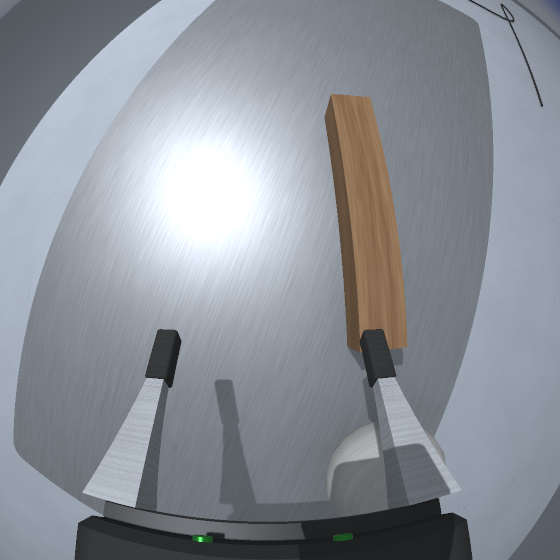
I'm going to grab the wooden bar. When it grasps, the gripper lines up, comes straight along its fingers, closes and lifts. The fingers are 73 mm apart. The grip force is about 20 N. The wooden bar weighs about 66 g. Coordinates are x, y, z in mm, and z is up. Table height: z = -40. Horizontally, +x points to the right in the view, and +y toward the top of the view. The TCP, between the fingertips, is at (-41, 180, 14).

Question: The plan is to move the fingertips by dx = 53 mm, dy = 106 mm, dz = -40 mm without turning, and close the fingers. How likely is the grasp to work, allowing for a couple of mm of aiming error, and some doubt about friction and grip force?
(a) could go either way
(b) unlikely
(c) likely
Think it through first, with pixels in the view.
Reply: Open fingertips: (299, 151) and (408, 160)
Their height above the table: 14 mm
Way in: clear.
The fingers overlap it by 22 mm from their tips.
Width at the pads: 27 mm
Once gripped, the pads press on it head-on.
Weight: about 66 g
Center of mass: (364, 211)
The pads can hold that.
Answer: c

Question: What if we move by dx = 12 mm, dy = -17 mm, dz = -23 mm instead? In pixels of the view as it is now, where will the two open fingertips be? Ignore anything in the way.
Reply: (218, 368) and (368, 365)

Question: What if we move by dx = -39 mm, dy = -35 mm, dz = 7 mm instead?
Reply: (95, 410) and (263, 427)
